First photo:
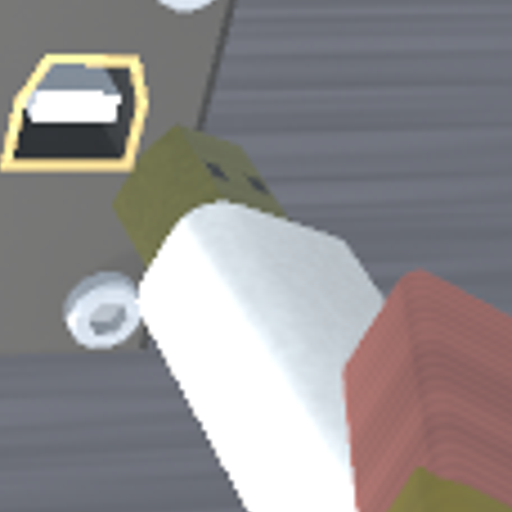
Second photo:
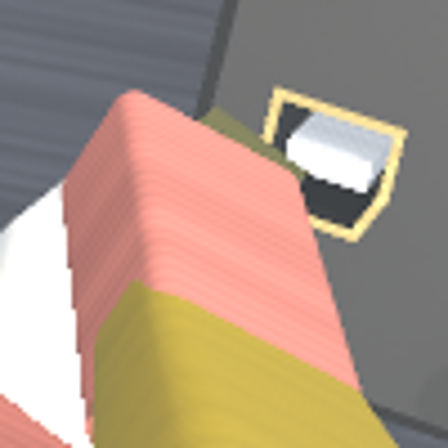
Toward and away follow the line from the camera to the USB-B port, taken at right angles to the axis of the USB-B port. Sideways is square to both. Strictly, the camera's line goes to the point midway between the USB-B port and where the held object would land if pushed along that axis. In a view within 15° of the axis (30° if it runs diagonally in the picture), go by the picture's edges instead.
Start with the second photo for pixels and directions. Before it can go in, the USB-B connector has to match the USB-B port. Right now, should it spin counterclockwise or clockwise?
counterclockwise
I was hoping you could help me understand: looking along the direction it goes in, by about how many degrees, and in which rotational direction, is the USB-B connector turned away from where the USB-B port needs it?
18° clockwise
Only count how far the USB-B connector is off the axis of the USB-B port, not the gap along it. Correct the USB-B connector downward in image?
Yes
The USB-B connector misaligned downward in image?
No
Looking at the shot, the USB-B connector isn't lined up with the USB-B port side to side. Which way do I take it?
Right
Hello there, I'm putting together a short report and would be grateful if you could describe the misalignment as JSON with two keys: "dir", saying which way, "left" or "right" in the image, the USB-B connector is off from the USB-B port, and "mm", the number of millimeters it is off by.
{"dir": "left", "mm": 5}
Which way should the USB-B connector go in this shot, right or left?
It should go right.
